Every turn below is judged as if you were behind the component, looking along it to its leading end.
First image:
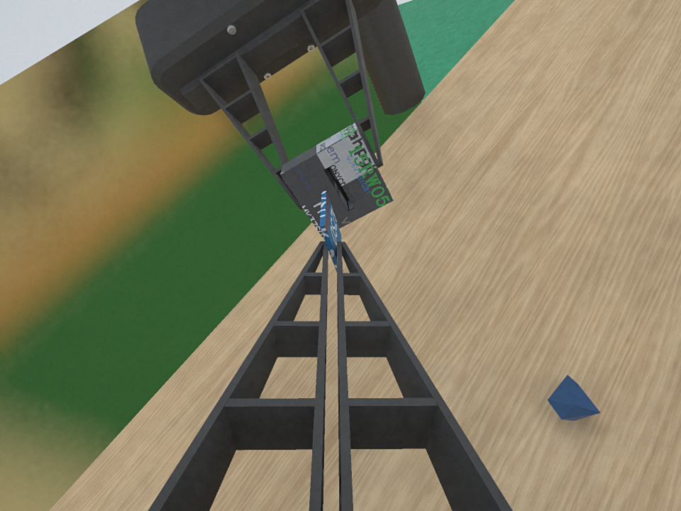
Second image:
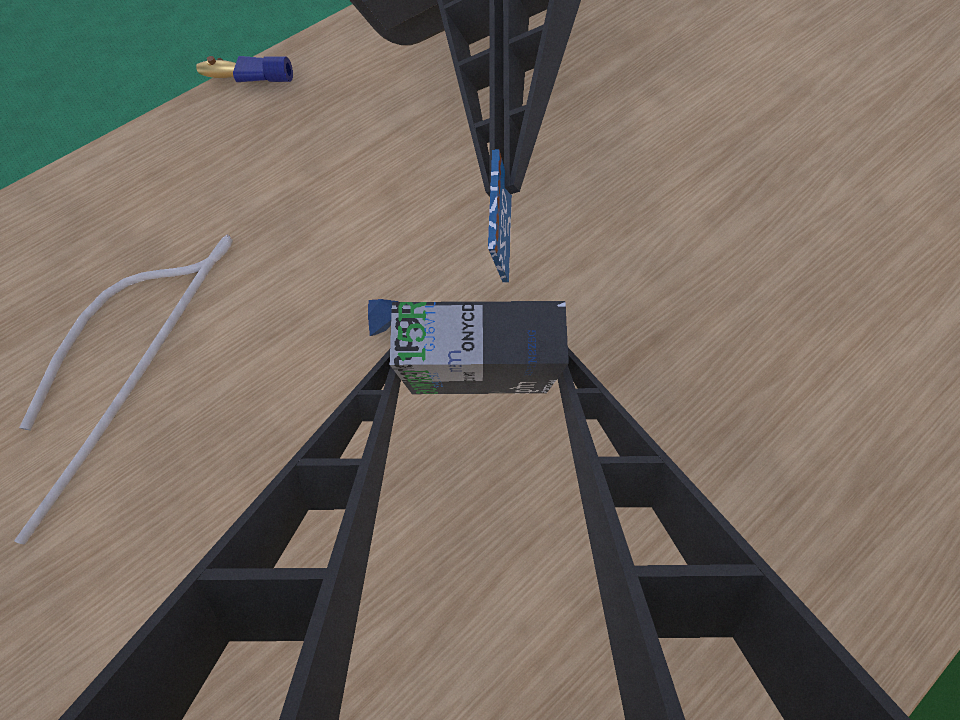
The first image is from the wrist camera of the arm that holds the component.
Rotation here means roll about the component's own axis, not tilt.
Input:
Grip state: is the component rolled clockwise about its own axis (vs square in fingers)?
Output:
no
